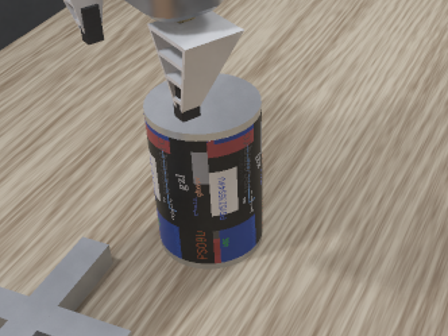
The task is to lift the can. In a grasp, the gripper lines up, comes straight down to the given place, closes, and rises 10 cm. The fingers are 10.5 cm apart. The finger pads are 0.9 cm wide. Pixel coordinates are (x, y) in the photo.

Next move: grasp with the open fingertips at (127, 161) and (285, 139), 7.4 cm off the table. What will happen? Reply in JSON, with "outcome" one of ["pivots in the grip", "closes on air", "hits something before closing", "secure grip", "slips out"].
{"outcome": "secure grip"}
